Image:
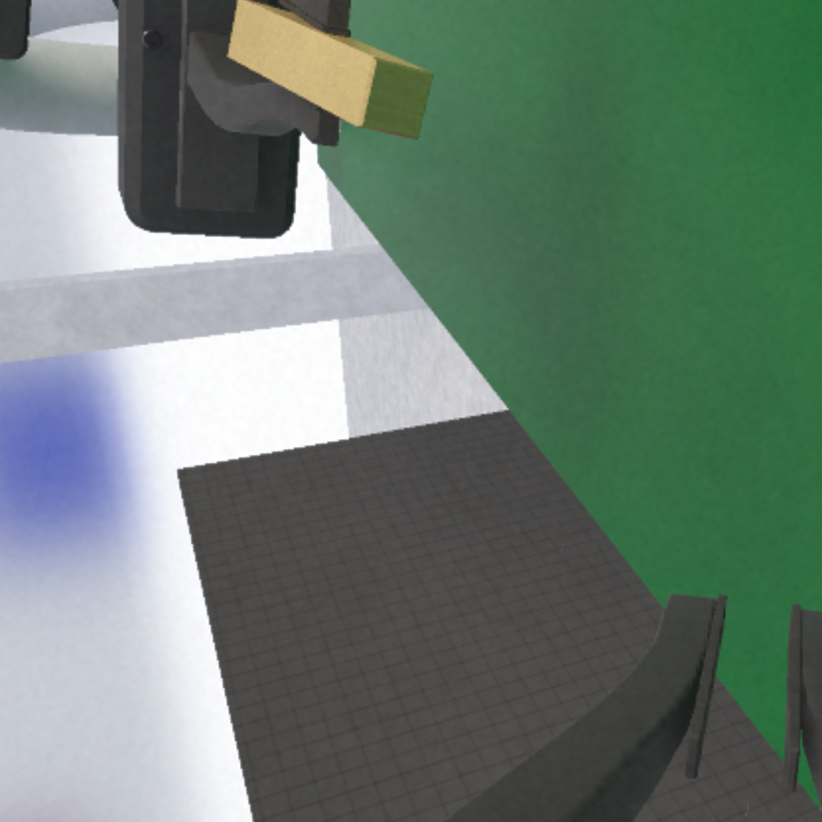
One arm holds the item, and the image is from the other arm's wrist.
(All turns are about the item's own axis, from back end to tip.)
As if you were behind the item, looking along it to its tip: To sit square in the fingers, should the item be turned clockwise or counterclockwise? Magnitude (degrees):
Clockwise, 8 deg
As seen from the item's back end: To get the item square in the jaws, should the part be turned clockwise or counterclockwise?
Clockwise
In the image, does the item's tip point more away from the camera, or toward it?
Toward
